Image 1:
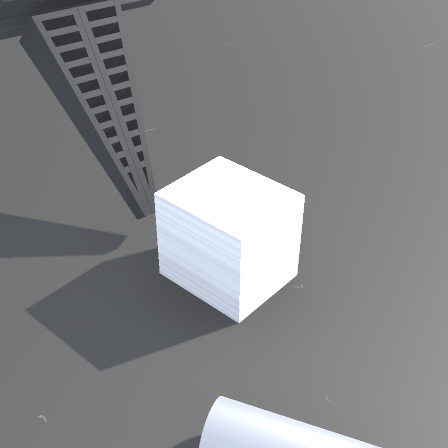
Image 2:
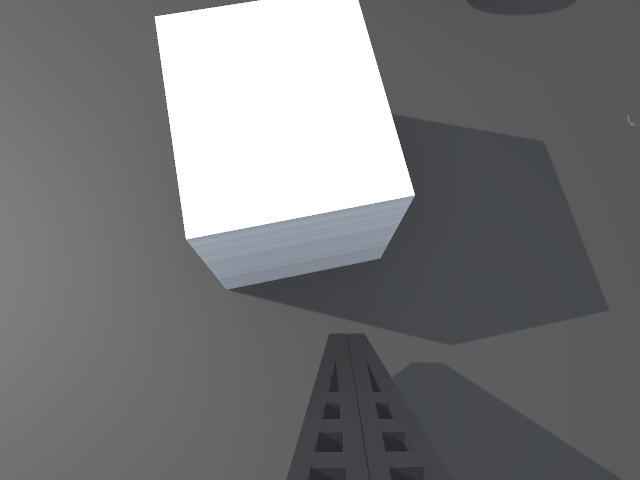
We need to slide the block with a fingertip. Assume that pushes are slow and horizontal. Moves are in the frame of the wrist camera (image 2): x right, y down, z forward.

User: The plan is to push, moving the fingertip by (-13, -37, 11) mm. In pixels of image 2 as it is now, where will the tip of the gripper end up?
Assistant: (298, 215)

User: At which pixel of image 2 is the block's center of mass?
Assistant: (283, 154)

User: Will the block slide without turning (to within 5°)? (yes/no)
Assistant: yes
